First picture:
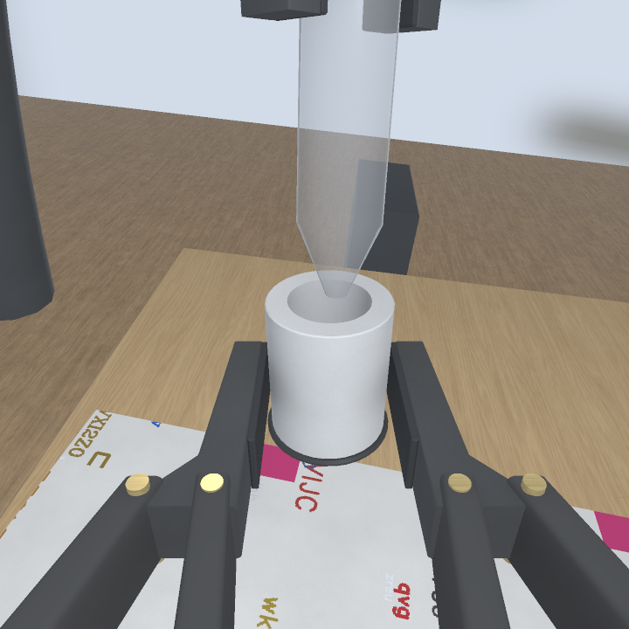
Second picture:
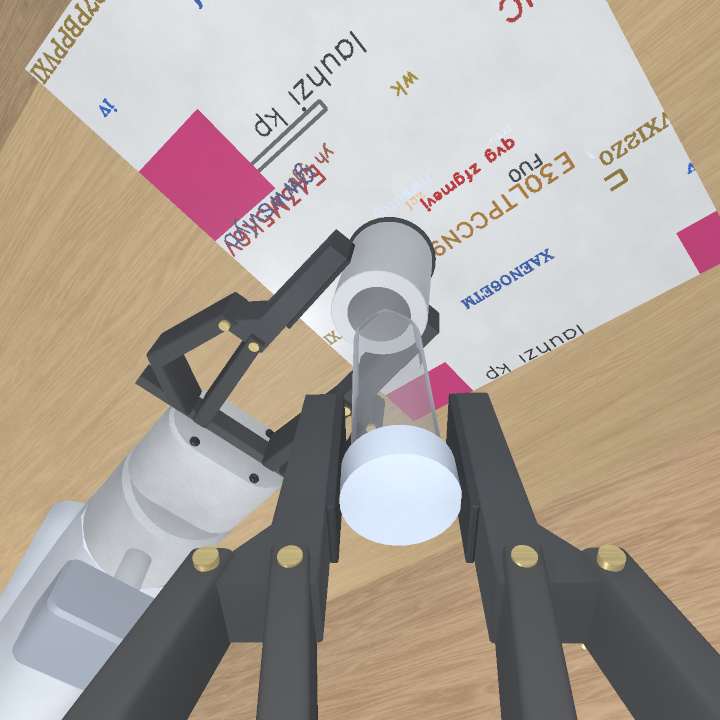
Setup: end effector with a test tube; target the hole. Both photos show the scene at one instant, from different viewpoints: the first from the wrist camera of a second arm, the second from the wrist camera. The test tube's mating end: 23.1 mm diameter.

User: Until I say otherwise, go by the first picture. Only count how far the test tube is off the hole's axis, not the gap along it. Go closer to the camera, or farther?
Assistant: Closer.
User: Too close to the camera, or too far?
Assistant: Too far.
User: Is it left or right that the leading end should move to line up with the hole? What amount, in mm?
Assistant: Left, 1.8 mm
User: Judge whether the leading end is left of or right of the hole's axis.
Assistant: Right
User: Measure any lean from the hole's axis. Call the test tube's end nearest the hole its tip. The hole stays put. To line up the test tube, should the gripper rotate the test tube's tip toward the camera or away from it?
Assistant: Rotate the tip 10° away from the camera.
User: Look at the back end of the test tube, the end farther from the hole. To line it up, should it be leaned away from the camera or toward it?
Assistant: Toward it
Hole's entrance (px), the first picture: (329, 299)
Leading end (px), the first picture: (335, 294)
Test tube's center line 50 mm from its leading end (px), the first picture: (345, 102)
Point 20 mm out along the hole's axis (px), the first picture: (330, 233)
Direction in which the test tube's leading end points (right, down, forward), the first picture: [-0.03, 0.92, 0.39]
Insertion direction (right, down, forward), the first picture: [0.00, 0.84, 0.54]
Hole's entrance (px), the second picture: (378, 315)
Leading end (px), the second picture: (385, 316)
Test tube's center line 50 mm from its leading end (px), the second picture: (391, 389)
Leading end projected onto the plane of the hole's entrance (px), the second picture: (385, 315)
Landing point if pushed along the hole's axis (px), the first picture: (335, 296)
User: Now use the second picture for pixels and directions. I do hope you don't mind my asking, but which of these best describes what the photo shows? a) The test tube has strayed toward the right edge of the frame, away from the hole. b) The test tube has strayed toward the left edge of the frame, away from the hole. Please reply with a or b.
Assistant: a
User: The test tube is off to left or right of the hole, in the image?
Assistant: Right
